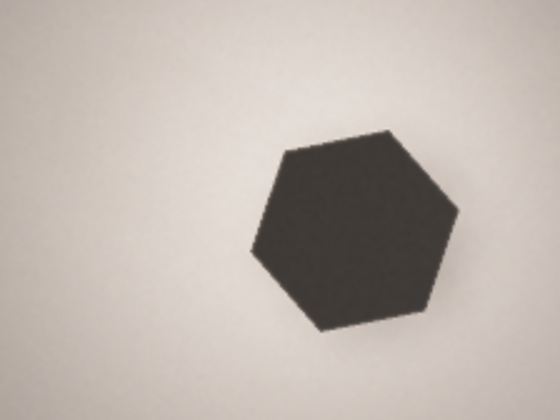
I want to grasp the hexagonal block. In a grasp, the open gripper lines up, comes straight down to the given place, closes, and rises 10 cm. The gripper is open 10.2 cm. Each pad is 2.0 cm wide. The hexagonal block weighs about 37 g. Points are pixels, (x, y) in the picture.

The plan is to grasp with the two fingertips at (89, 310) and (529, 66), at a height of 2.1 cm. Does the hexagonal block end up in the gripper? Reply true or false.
true
